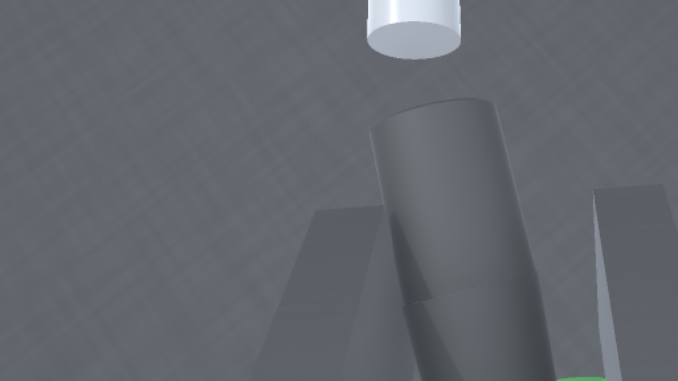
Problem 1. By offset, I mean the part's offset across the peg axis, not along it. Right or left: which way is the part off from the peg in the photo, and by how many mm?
Right, 1.9 mm

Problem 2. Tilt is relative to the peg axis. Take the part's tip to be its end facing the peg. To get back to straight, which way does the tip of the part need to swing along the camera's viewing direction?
Away from the camera

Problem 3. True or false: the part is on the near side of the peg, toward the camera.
False

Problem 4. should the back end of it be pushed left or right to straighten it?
left
